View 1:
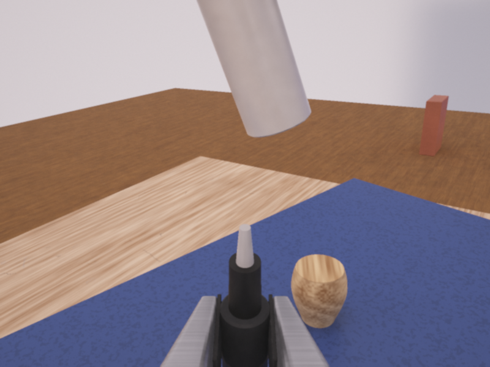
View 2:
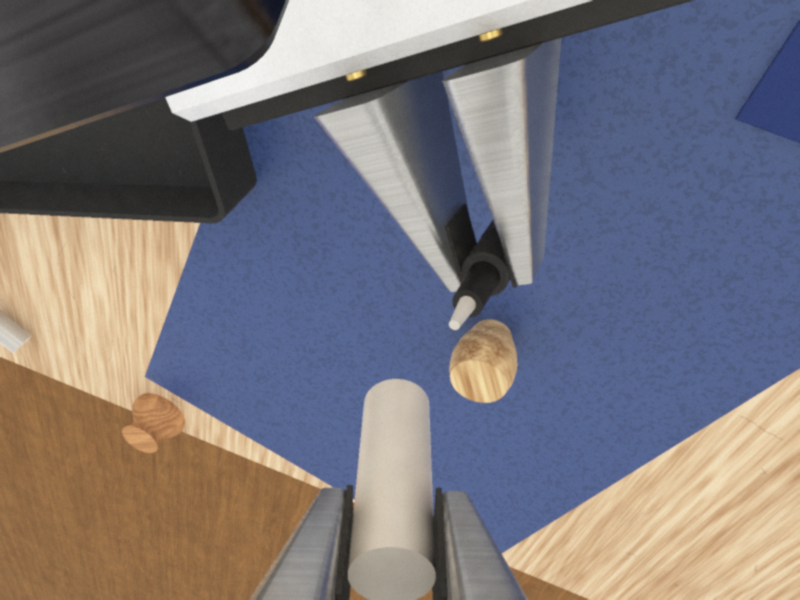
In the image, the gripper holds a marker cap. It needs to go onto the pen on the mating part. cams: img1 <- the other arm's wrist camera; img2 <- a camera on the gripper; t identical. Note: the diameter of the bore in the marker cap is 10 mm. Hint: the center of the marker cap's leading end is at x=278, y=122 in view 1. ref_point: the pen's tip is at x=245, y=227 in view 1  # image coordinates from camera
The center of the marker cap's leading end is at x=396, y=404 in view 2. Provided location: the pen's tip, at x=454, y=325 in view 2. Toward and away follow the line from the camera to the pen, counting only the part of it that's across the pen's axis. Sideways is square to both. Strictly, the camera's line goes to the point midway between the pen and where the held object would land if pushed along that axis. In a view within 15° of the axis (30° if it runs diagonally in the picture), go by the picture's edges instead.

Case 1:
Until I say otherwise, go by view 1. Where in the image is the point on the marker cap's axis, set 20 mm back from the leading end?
x=245, y=25

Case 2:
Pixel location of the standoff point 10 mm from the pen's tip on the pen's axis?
x=245, y=190

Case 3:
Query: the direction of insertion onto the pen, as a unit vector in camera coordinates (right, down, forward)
[0.00, 0.85, 0.52]

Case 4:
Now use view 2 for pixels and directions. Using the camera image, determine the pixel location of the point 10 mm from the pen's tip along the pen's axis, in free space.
x=440, y=348

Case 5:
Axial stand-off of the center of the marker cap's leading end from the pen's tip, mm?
23.1 mm

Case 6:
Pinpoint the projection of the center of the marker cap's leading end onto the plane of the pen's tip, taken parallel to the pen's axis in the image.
x=433, y=346

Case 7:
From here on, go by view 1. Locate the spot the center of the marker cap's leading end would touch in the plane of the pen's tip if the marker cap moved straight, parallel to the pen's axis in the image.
x=274, y=213

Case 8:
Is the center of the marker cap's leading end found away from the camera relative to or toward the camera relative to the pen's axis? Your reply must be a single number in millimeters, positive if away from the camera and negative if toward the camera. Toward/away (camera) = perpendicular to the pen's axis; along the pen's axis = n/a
+5.6

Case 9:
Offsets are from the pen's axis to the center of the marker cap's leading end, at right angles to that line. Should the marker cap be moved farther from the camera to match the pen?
No

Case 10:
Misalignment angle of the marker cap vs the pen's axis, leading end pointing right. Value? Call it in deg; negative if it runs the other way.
+21

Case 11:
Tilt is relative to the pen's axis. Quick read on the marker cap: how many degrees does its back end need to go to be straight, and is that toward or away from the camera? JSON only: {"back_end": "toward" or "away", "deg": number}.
{"back_end": "toward", "deg": 6}

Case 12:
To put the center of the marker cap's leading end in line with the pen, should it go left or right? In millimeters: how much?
Left, 6.7 mm
